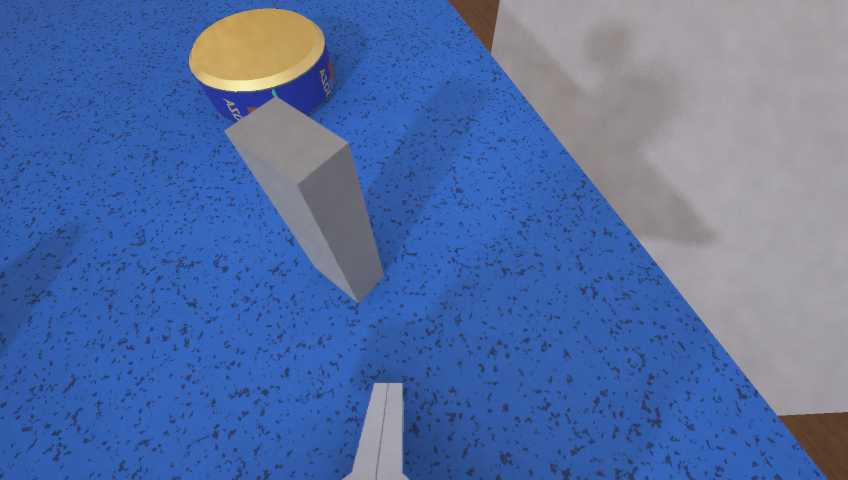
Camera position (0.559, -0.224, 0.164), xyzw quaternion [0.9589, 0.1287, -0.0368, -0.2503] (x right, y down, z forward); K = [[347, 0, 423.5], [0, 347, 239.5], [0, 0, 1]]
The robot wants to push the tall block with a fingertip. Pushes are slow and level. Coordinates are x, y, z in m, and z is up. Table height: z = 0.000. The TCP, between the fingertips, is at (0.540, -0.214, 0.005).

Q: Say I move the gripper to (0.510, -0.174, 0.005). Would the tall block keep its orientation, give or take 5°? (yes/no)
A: yes
